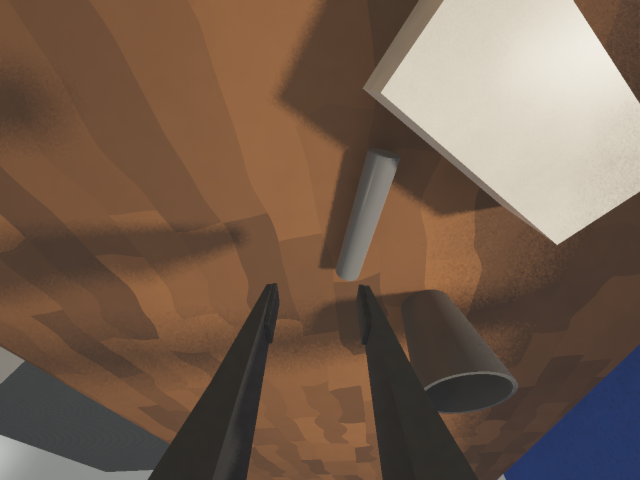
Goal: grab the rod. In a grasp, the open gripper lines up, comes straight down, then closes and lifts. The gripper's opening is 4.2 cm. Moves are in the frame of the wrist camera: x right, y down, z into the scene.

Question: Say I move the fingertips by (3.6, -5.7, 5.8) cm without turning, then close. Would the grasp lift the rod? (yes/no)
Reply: yes
